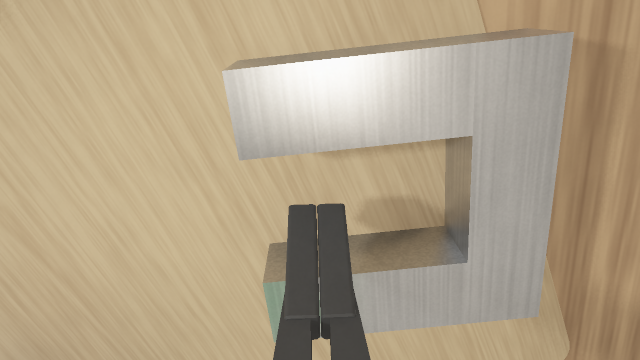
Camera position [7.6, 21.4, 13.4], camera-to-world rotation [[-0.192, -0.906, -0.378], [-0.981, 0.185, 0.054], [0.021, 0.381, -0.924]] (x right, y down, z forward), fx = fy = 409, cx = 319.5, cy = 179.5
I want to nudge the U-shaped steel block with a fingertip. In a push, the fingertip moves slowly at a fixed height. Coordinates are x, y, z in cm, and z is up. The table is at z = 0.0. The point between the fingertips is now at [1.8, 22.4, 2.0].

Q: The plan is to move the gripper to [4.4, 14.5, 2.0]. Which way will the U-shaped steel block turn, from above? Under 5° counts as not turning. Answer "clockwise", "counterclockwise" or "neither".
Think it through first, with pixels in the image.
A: The push goes from [316, 215] to [578, 81].
In the image, it goes mostly right.
The center of mass is at [412, 191]. Projected to the push's height, it's at [418, 202].
The push's line passes above the center of mass.
Pushing right, above the center of mass, turns it clockwise.
Answer: clockwise

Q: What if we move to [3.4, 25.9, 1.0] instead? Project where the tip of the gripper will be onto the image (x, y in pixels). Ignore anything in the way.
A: [201, 176]

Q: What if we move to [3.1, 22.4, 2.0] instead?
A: [308, 177]

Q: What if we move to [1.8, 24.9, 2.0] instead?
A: [238, 230]

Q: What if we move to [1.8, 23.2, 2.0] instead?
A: [291, 220]

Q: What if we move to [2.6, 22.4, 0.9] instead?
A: [311, 178]
